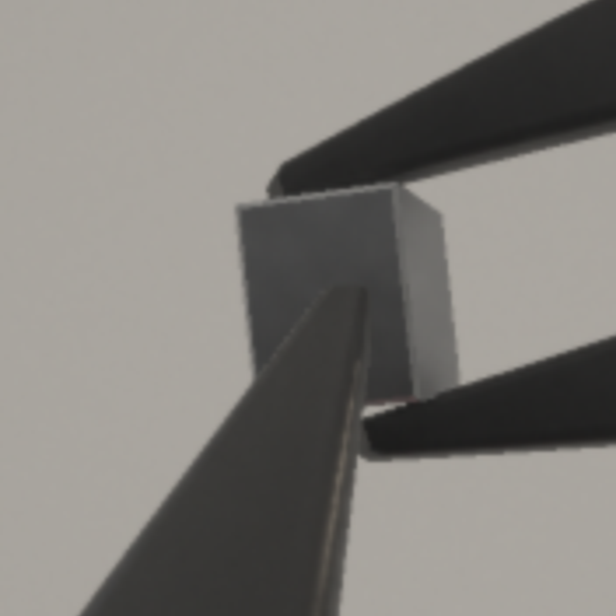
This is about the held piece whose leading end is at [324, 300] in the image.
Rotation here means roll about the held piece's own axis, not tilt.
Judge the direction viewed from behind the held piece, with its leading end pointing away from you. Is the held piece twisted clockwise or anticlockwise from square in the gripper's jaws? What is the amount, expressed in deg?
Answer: anticlockwise, 14 deg
